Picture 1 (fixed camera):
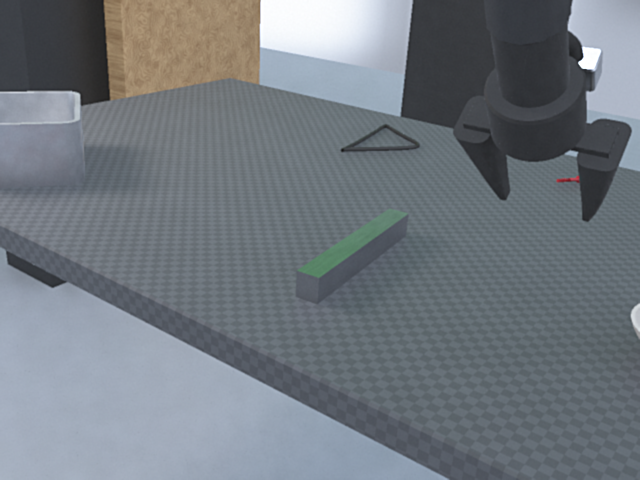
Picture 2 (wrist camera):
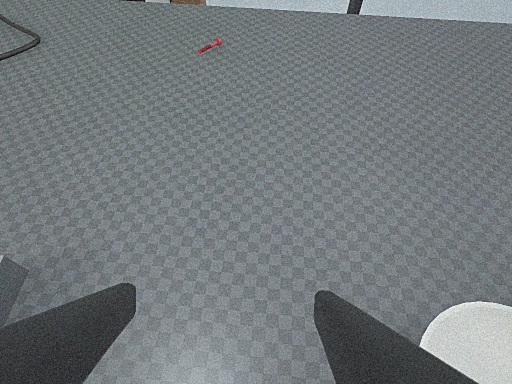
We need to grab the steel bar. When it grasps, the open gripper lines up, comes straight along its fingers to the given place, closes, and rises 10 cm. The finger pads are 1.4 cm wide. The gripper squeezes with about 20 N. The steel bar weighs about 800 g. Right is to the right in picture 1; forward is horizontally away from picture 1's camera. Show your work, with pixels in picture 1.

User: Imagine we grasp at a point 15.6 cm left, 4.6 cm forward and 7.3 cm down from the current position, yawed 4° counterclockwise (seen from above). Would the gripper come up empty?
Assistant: Open fingertips: (325, 240) and (386, 258)
Their height above the table: 1.2 cm
Way in: clear.
The fingers overlap it by 2.3 cm from their tips.
Width at the pads: 2.1 cm
Once gripped, the pads press on it head-on.
Weight: about 800 g
Center of mass: (357, 251)
The pads can hold that.
Answer: No
